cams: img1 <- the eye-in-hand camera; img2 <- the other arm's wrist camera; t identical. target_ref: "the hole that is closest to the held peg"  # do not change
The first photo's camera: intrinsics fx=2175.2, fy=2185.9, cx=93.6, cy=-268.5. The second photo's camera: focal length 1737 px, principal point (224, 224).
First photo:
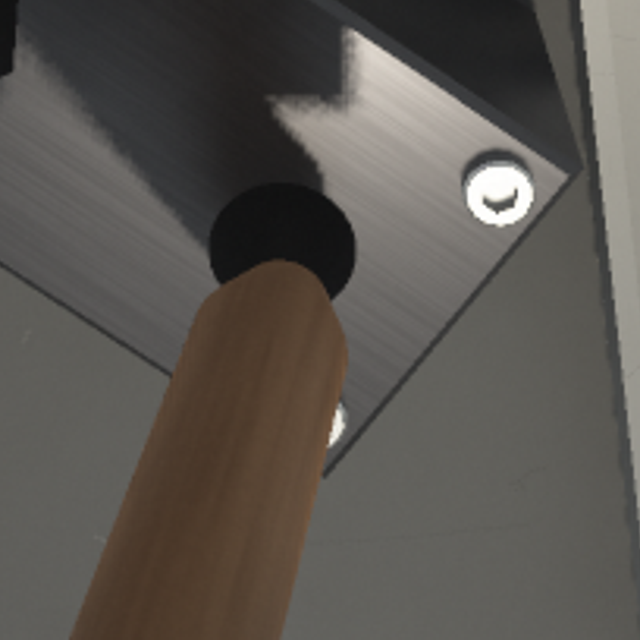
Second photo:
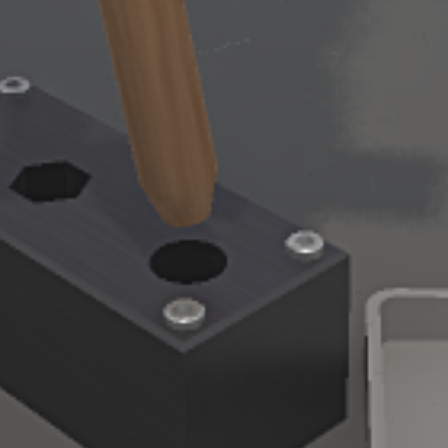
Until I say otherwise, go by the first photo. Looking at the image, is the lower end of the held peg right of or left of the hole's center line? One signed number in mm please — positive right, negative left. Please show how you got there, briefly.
Tip at (283, 303), hole at (282, 250)
Gap along the axis ≈ 9.4 mm
Pushed straight in, it lands at (282, 249)
Its miss has a component of 0.2 px right
Scale that way ≈ 11.19 px/mm
Offset = 0.2 / 11.19 = 0.0 mm
Answer: 0.0

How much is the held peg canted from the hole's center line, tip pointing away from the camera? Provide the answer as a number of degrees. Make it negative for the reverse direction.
2

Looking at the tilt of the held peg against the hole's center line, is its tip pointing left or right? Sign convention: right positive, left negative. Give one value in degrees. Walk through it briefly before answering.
Tip at (283, 303)
30 mm back along its center line: (220, 501)
If it were straight, that would be at (287, 515)
The difference has a component of 66.6 px left
At about 13.86 px/mm, that's 66.6 / 13.86 = 4.8 mm
Its tail end leans asin(4.8 / 30) = 9° that way, so its tip points right
Answer: 9
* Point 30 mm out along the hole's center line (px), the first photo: (285, 442)
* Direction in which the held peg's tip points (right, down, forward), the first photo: [0.23, -0.23, 0.94]
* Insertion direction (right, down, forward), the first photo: [0.07, -0.26, 0.96]
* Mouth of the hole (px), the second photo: (188, 261)
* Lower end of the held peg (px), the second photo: (186, 214)
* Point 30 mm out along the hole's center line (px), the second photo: (182, 105)
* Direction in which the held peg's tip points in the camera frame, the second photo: [0.17, 0.85, 0.49]
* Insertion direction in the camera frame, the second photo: [0.02, 0.84, 0.54]
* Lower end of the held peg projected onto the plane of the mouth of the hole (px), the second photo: (188, 261)
